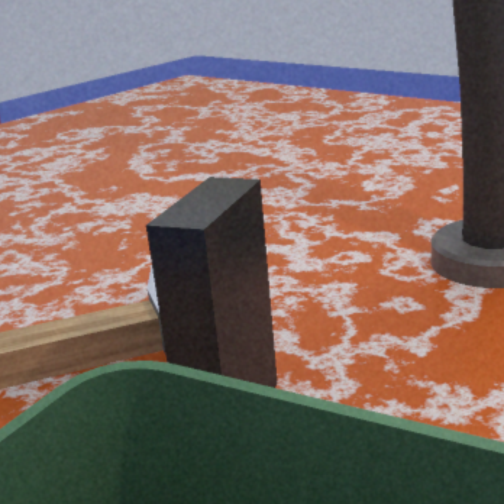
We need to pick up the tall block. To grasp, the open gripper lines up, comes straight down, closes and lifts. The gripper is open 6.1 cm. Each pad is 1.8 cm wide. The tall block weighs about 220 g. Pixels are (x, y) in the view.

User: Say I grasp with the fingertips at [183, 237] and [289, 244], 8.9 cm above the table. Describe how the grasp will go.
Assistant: It's held firmly, and lifts cleanly.
